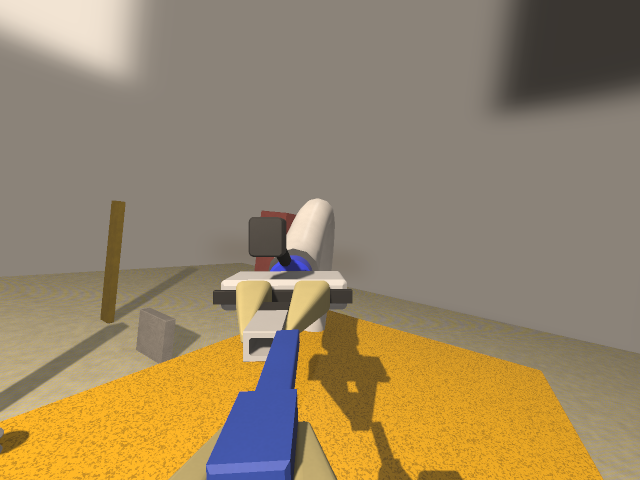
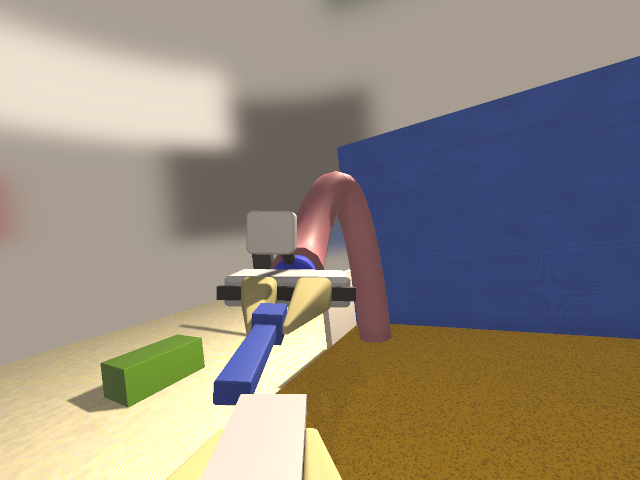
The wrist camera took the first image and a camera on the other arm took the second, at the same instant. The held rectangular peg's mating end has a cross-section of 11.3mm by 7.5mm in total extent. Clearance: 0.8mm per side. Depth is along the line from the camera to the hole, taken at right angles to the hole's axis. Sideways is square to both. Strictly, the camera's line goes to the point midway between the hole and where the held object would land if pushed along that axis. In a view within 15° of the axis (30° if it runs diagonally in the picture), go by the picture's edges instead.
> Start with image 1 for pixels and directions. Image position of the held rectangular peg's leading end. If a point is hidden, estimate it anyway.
[288, 337]
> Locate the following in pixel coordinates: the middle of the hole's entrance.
[261, 346]
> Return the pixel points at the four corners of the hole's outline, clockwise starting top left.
[248, 338], [274, 337], [274, 355], [249, 355]
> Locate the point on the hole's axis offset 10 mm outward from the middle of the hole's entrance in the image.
[257, 355]
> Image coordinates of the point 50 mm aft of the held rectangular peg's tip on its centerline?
[273, 400]
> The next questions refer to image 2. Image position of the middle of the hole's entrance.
[273, 419]
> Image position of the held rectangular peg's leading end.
[231, 394]
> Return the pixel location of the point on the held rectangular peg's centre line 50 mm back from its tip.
[263, 334]
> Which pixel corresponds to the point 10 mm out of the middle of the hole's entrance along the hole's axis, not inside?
[278, 398]
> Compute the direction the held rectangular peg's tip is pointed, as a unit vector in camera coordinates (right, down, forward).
[0.01, 0.01, -1.00]
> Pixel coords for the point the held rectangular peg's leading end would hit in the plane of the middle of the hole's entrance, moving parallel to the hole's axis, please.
[228, 399]
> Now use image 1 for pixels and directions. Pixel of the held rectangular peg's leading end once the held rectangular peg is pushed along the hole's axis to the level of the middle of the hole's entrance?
[288, 335]
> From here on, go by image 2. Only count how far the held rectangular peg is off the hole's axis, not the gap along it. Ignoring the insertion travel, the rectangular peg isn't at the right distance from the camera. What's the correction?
Move it farther from the camera.
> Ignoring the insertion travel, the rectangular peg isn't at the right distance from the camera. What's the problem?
It's too close to the camera.
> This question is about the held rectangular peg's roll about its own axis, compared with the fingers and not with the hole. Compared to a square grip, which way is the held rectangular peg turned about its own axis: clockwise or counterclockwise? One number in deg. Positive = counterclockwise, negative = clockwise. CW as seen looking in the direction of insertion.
2
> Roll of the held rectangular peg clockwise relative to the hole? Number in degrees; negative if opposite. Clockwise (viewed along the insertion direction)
-2
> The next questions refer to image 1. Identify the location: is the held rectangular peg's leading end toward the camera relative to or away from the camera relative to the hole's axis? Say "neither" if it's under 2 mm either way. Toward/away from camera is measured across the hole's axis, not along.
Toward
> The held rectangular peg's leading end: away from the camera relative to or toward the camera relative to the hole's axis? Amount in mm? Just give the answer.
Toward, 9.8 mm
